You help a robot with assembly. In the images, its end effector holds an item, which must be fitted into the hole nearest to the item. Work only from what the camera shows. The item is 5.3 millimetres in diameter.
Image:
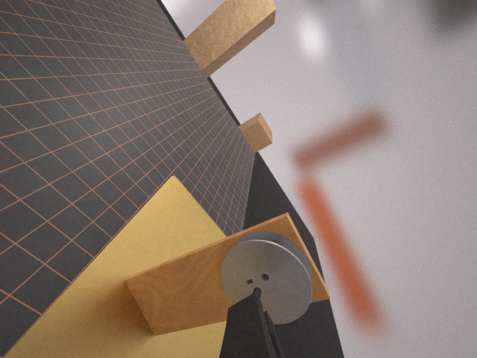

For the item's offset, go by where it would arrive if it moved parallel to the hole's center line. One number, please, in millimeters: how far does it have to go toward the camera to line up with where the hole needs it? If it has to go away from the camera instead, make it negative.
+2 mm
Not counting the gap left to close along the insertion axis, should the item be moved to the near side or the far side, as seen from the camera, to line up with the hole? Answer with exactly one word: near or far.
near
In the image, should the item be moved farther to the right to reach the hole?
Yes
